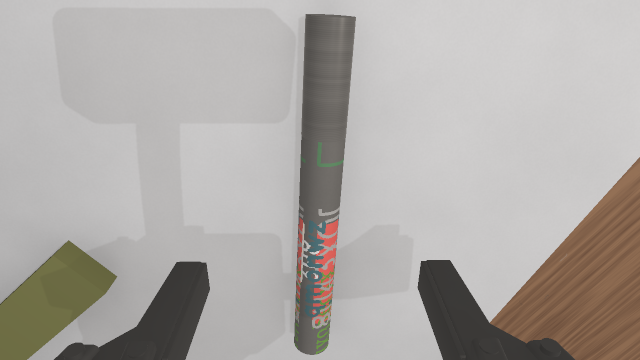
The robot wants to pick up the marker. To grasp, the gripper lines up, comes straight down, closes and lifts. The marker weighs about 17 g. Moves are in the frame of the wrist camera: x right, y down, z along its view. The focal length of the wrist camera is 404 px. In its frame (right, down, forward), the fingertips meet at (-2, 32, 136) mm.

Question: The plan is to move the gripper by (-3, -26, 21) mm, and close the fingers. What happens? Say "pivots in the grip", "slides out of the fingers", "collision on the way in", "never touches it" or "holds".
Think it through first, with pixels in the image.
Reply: Open fingertips: (214, 196) and (396, 196)
Their height above the table: 7 mm
Way in: clear.
The fingers overlap it by 9 mm from their tips.
Width at the pads: 15 mm
Once gripped, the pads press on it head-on.
Weight: about 17 g
Center of mass: (319, 207), 4 mm horizontally from the middle of where it's gripped
The pads can hold that.
Answer: holds

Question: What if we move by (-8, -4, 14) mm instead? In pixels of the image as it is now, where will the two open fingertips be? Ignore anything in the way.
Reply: (196, 257) and (387, 255)

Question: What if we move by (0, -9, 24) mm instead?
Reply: (225, 239) and (404, 238)

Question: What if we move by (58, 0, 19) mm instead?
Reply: (374, 263) and (557, 262)

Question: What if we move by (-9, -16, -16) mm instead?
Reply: (164, 234) and (403, 233)
